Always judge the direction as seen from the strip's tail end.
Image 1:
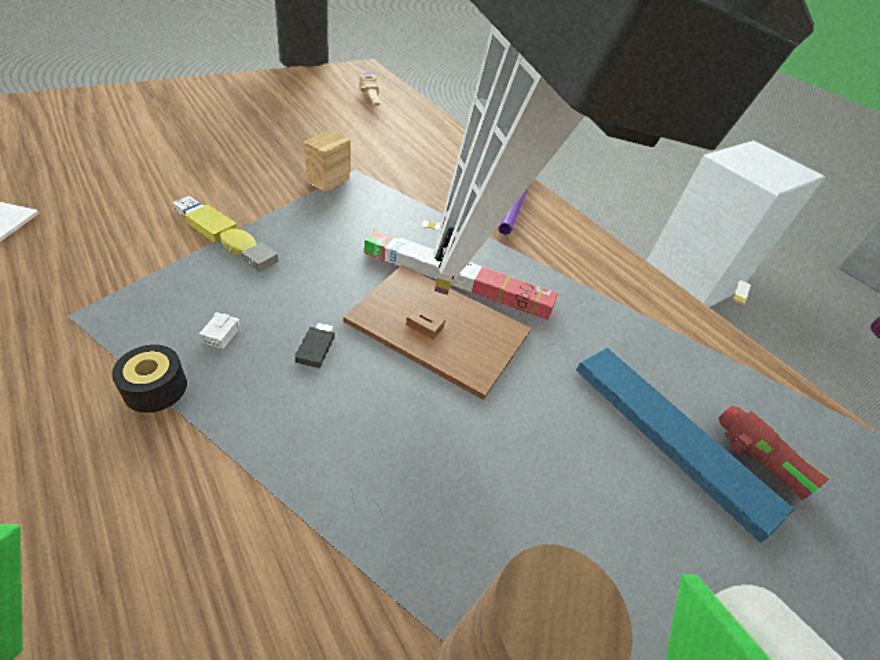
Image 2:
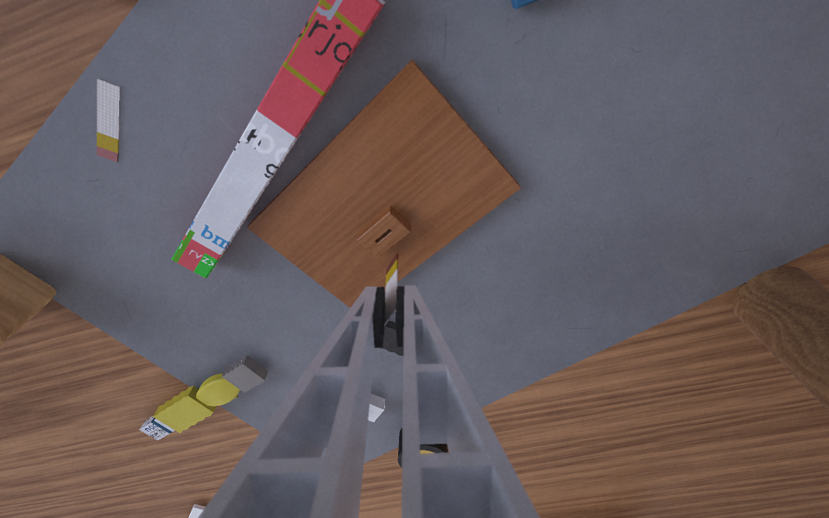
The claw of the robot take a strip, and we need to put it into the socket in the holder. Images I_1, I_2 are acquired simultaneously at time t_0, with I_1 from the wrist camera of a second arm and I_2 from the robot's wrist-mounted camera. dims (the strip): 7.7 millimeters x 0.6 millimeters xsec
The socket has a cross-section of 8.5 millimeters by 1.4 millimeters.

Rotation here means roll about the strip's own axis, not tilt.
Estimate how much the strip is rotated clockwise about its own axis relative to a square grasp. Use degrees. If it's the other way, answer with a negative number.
32
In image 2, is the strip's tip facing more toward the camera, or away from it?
away
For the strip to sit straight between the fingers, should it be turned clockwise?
no
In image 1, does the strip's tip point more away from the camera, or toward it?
away
